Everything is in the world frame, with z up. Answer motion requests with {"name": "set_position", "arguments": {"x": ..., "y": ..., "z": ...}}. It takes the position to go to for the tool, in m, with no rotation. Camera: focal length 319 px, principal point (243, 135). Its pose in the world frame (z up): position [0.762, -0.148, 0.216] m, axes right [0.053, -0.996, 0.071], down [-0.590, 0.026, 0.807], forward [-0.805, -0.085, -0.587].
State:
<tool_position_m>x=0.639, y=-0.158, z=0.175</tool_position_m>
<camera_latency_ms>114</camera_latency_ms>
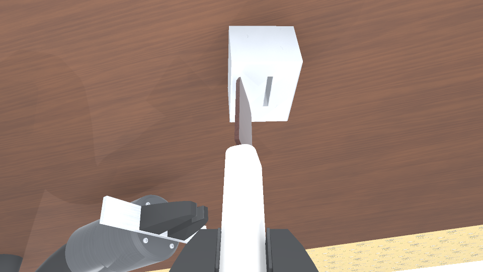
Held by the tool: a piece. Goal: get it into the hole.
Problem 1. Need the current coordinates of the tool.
x=0.639, y=-0.158, z=0.175
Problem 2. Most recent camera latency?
114 ms
